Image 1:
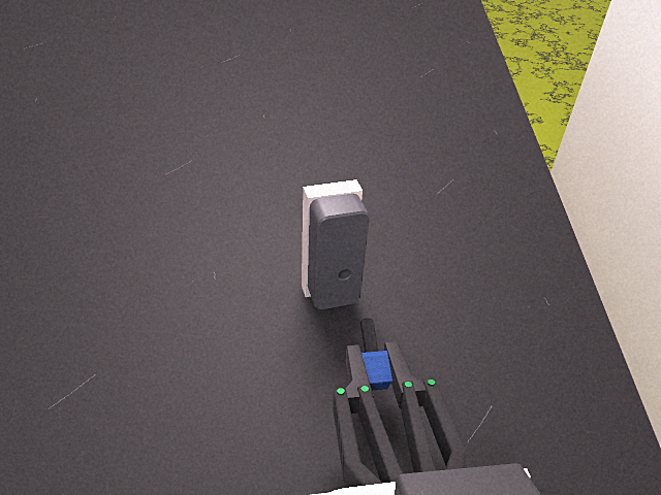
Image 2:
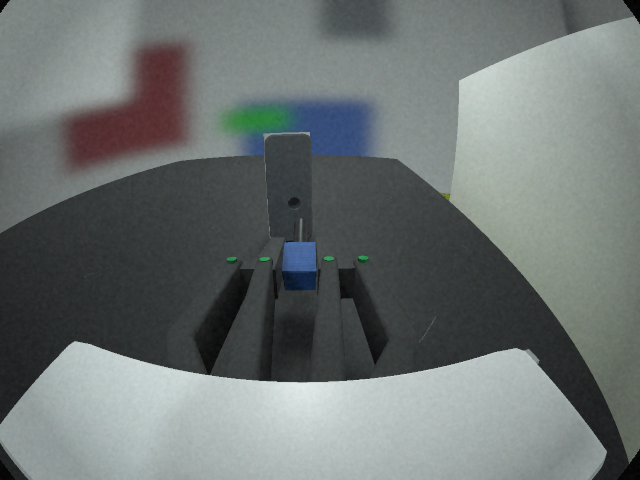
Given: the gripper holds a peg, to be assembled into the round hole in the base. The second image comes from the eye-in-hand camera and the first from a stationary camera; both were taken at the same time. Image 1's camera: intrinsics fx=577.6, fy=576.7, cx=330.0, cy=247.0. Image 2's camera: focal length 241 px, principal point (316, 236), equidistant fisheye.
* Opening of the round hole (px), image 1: (344, 274)
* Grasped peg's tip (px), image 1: (366, 319)
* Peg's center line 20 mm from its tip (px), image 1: (370, 346)
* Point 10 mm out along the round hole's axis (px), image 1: (348, 283)
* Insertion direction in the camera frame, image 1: [-0.28, -0.64, 0.71]
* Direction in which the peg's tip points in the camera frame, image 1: [-0.12, -0.87, 0.48]
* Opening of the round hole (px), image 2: (294, 203)
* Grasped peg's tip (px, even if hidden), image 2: (301, 222)
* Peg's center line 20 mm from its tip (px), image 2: (300, 244)
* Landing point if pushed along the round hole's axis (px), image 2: (295, 202)
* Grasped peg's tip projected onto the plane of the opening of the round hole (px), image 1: (345, 273)
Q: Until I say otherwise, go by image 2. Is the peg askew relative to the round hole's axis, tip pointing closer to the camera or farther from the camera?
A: Closer
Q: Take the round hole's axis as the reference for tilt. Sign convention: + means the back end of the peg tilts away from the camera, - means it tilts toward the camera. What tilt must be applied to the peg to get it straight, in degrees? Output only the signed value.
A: -17
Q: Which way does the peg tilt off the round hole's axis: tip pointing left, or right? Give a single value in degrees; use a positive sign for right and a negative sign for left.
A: 12
